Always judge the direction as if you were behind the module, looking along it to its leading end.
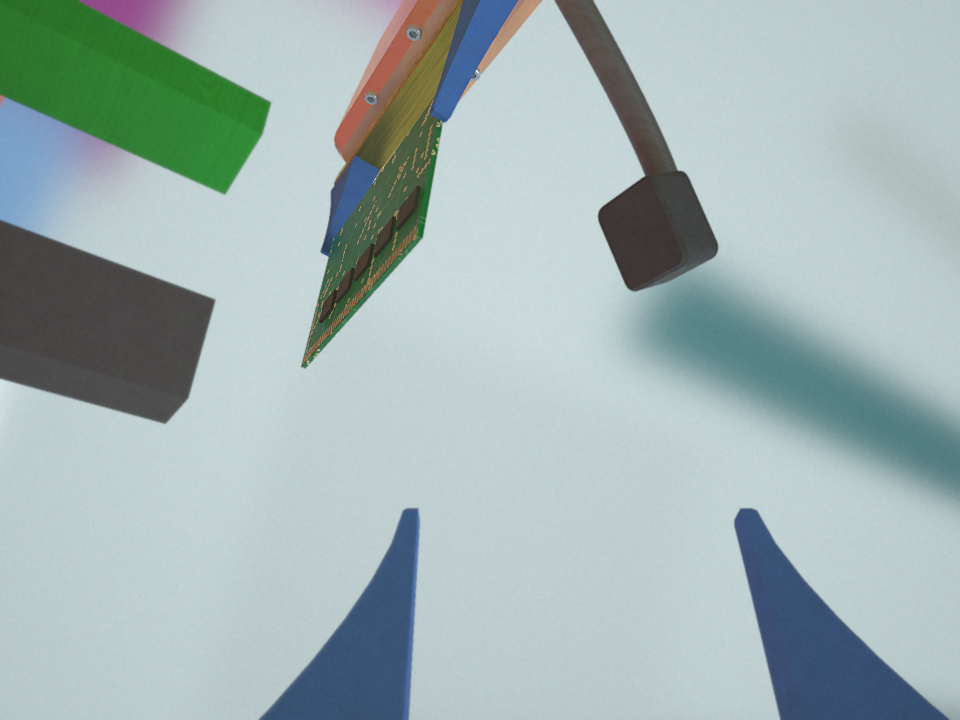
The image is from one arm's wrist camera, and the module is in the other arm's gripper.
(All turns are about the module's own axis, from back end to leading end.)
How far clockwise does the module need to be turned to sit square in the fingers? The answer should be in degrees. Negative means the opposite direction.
-0.2
